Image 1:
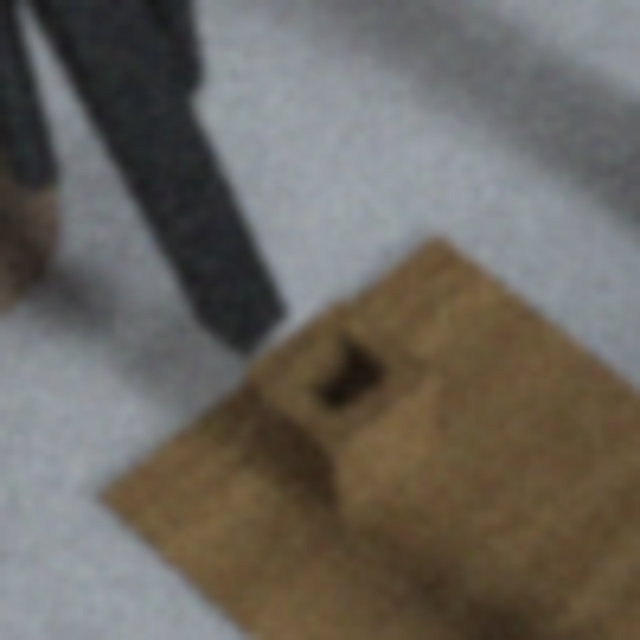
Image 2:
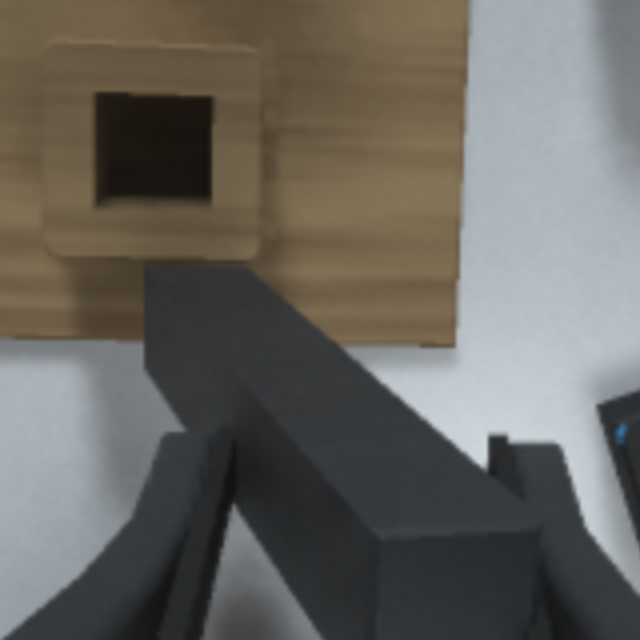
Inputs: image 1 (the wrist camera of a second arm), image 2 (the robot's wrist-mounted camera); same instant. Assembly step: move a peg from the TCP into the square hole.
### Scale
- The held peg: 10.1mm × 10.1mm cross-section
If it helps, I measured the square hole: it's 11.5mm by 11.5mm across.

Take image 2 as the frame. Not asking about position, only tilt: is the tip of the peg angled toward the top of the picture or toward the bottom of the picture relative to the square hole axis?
up

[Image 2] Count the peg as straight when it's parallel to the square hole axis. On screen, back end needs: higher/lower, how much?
Higher, 3°

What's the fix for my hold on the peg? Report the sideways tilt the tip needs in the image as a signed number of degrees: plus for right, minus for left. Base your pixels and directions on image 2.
11°

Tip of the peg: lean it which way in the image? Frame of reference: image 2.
Right

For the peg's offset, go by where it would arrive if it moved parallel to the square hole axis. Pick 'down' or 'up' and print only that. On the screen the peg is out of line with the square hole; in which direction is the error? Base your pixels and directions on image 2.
down

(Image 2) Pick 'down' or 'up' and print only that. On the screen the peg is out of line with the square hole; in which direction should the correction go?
up
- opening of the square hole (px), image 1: (339, 371)
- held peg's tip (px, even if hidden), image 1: (246, 321)
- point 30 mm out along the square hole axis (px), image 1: (326, 231)
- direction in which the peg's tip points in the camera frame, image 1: [0.18, 0.32, 0.93]
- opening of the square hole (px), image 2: (153, 153)
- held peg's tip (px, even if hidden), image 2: (194, 315)
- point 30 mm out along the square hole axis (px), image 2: (135, 175)
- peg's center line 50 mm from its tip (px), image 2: (315, 453)
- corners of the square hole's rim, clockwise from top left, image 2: (93, 91), (213, 96), (211, 214), (93, 210)
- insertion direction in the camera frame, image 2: [-0.14, -0.20, 0.97]
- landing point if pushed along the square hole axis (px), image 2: (194, 313)
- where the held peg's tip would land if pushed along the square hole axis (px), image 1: (247, 327)
